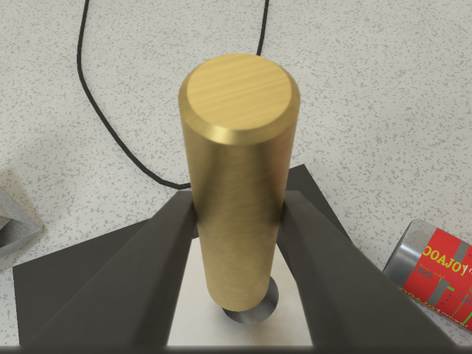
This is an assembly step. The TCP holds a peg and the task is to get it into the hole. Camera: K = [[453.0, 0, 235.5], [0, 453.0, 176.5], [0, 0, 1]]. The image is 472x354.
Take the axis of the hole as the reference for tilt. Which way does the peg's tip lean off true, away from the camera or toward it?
Away

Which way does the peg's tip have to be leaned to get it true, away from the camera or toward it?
Toward

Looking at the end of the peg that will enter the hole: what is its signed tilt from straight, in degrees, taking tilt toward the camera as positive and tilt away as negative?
-4°

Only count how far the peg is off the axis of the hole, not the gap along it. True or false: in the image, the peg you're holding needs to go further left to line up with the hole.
False

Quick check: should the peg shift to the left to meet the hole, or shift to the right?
It should shift to the right.

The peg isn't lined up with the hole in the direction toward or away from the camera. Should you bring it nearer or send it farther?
Nearer

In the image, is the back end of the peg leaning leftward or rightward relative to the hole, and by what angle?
Rightward, 3°

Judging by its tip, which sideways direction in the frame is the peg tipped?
Left

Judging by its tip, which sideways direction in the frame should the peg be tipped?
Right
